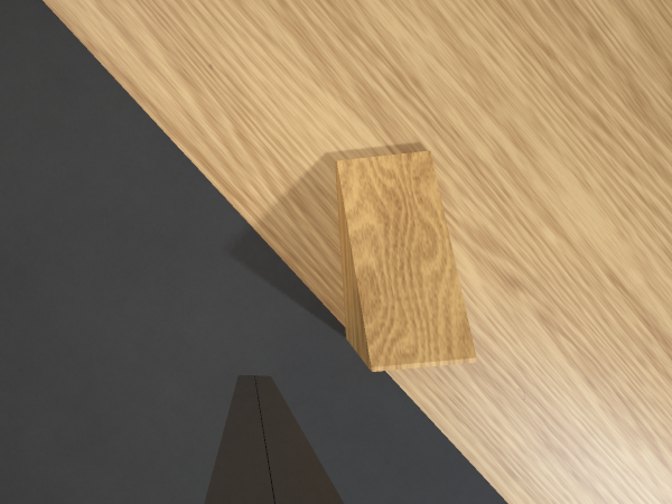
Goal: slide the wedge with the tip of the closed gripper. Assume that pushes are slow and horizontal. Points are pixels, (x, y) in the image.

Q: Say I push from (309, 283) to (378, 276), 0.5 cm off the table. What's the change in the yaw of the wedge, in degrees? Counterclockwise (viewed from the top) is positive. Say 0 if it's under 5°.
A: 0

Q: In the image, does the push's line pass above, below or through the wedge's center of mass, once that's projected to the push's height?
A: Through it

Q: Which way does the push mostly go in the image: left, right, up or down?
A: right
